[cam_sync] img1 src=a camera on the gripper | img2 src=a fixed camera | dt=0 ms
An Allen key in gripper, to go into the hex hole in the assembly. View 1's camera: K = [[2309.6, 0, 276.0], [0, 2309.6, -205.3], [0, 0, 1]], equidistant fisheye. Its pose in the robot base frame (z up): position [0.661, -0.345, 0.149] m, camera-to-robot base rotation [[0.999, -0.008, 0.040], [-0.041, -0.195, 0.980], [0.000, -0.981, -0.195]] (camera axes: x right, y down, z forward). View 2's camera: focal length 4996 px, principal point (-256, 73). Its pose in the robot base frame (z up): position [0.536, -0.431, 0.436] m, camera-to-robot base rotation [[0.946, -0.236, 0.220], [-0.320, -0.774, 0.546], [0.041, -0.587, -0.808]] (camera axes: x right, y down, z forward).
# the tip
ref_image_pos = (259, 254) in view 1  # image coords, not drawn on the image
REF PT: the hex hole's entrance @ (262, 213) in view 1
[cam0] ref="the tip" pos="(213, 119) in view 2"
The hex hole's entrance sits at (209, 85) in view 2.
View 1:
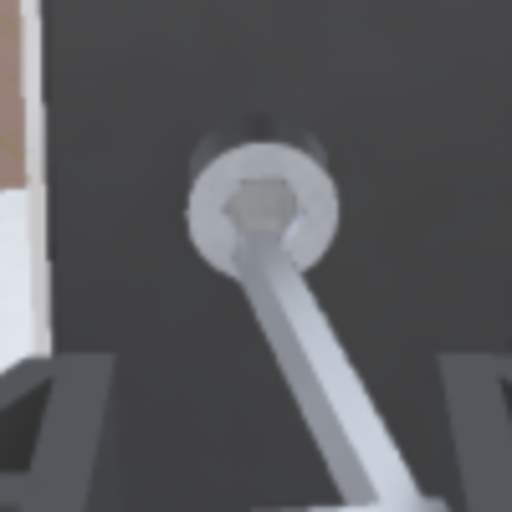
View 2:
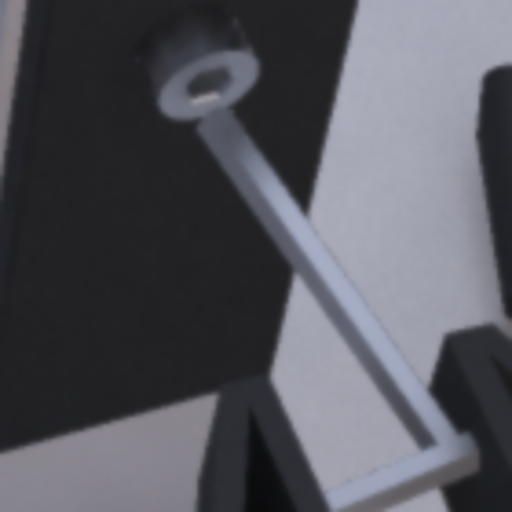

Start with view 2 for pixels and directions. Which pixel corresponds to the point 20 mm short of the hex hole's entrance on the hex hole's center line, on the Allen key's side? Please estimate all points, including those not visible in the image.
(302, 274)

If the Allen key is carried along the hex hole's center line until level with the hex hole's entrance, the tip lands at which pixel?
(202, 98)

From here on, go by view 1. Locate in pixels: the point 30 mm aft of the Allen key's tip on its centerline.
(367, 466)

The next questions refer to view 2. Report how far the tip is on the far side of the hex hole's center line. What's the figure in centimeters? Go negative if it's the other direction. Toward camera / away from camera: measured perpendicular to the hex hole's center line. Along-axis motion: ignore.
+0.15

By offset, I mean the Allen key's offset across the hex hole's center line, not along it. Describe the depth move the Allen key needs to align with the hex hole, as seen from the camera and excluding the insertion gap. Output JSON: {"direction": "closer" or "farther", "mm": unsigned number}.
{"direction": "closer", "mm": 1.5}

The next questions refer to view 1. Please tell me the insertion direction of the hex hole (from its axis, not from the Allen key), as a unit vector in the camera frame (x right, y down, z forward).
[-0.05, -0.19, 0.98]

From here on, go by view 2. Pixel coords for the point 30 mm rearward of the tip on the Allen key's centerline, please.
(399, 384)

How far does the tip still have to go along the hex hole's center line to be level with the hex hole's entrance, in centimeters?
0.23 cm

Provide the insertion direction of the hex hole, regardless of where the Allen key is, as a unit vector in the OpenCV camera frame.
[-0.33, -0.77, 0.54]

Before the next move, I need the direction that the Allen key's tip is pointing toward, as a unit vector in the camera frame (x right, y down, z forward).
[-0.45, -0.71, 0.54]

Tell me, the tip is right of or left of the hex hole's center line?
left

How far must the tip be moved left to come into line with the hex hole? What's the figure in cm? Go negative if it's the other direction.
-0.09

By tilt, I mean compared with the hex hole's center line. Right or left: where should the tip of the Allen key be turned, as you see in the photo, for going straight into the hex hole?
right

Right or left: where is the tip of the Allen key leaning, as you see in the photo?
left

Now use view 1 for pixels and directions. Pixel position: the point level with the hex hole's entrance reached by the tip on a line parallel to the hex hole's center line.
(257, 239)

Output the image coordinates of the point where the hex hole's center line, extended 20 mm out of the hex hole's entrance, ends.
(280, 354)
